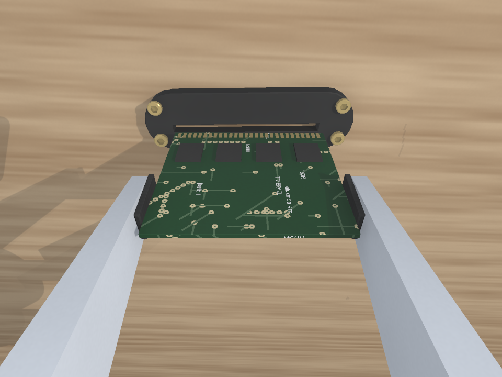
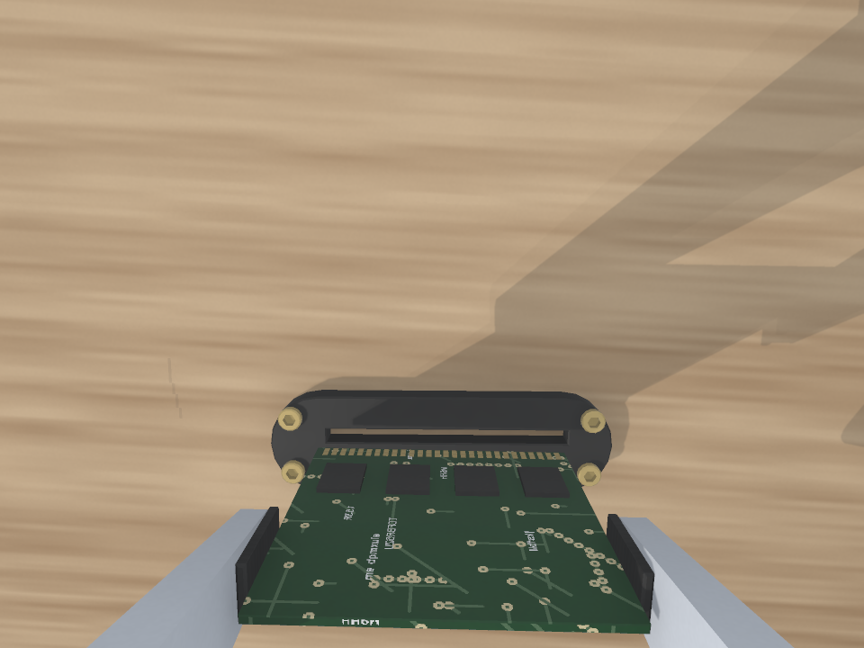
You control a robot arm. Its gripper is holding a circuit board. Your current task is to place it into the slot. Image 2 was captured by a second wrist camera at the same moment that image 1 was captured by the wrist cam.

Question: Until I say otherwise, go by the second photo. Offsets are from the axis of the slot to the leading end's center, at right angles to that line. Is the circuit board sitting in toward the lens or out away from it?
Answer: out
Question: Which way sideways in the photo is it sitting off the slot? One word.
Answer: left
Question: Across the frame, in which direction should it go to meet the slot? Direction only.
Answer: right
